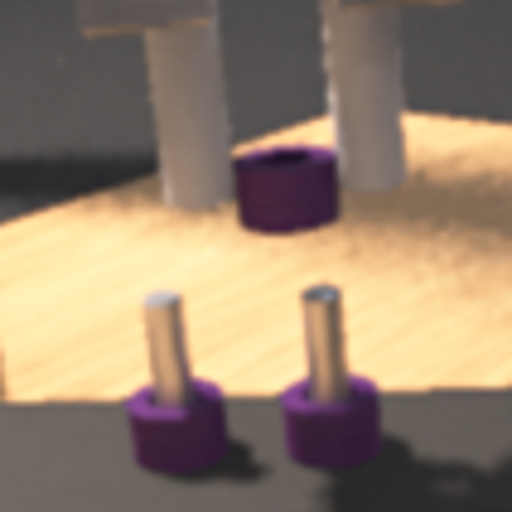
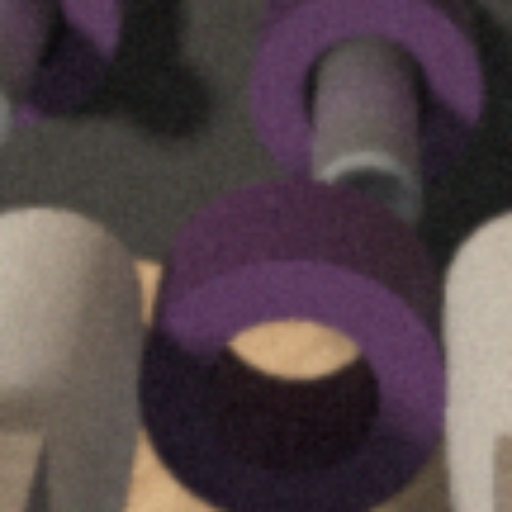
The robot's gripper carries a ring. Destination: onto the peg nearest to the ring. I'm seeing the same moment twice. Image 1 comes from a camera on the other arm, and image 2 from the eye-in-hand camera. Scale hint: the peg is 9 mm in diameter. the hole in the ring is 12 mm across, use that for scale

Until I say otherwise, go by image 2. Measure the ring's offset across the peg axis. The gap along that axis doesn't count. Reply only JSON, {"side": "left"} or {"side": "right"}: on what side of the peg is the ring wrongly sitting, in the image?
{"side": "left"}

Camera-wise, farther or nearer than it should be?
Farther

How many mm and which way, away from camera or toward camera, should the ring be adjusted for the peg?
1 mm toward the camera.
